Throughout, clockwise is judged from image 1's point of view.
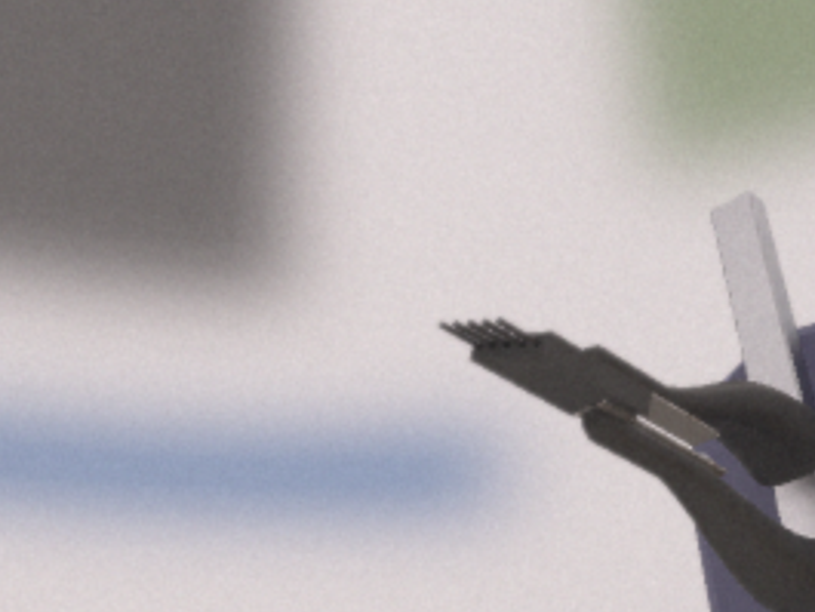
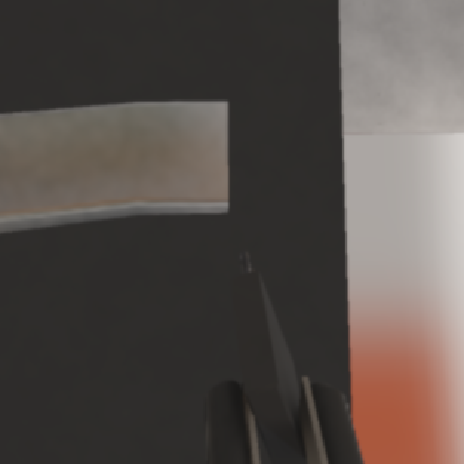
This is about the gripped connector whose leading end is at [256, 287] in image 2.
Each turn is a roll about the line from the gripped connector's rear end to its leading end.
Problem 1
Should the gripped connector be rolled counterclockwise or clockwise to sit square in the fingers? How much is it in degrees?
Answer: counterclockwise, 22°
